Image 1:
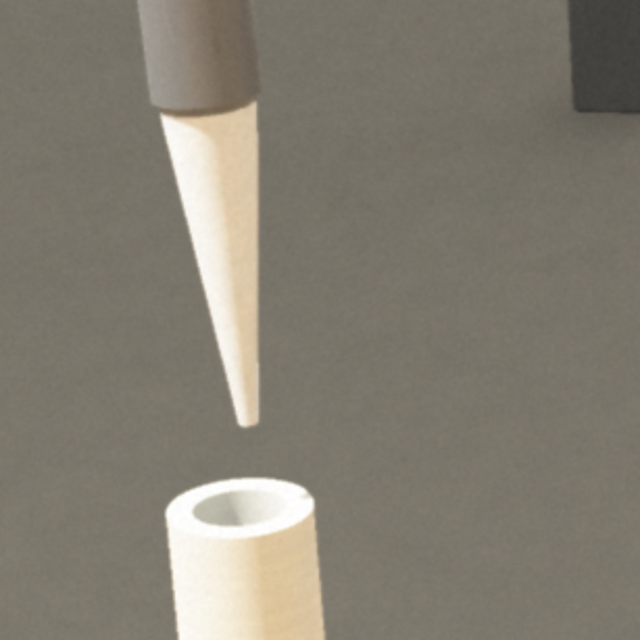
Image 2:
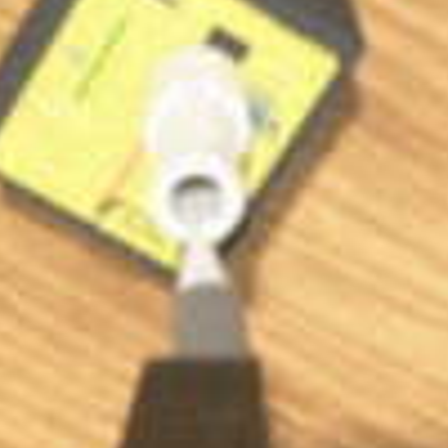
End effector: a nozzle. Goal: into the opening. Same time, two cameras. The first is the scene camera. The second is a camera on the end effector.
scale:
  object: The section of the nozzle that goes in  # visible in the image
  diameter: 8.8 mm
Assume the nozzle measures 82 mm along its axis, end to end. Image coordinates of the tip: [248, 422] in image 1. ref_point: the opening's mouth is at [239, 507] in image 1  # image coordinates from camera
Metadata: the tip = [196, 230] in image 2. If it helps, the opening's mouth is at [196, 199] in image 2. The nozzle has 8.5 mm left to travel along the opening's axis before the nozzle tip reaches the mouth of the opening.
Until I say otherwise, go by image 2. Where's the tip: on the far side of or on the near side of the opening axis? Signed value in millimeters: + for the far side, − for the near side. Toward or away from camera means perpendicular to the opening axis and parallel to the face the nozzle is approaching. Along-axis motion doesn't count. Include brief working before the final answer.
Image 2: tip at [196, 230], opening at [196, 199]
Image 1: tip at [248, 422], opening at [239, 507]
Let g be the gap along the axis, d the offset away from image 2's camera, and s the offset to the right in image 2
s ≈ 0.0 mm
In image 2 it looks 4.6 mm out along the axis: 0.37 g + 0.93 d = 4.6
In image 1 it looks 7.9 mm out along the axis: 0.92 g + 0.05 d + 0.38 s = 7.9
Solving: g = 8.5 mm, d = 1.6 mm
Final answer: 1.6
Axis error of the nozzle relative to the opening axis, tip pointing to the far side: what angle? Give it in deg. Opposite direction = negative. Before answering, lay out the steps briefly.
Tip at [196, 230]
30 mm back along its center line: [206, 310]
If it were straight, that would be at [196, 316]
The difference has a component of 5.9 px to the near side
At about 6.78 px/mm, that's 5.9 / 6.78 = 0.9 mm
Its back end leans asin(0.9 / 30) = 2° that way, so its tip points to the far side
Final answer: 2
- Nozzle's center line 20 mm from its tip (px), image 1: [222, 218]
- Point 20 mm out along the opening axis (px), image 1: [221, 308]
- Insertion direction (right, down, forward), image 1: [0.10, 0.93, 0.36]
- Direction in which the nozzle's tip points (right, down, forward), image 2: [-0.09, -0.35, 0.93]
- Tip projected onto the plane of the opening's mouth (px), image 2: [196, 209]
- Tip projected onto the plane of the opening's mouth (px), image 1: [256, 505]
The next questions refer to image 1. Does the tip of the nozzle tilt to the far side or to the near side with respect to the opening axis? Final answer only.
Near side
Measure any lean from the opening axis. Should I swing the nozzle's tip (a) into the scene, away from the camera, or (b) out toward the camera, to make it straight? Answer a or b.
a
